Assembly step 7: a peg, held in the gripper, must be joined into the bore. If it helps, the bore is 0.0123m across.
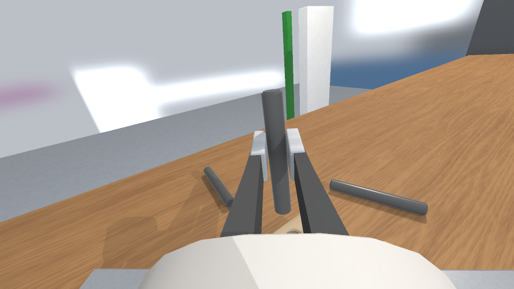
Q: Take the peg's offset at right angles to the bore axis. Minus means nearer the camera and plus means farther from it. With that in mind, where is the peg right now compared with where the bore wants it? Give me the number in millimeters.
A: +2 mm
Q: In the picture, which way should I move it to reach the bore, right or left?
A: right
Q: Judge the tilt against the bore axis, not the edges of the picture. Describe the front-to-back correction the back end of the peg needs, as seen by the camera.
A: Leaning toward the camera
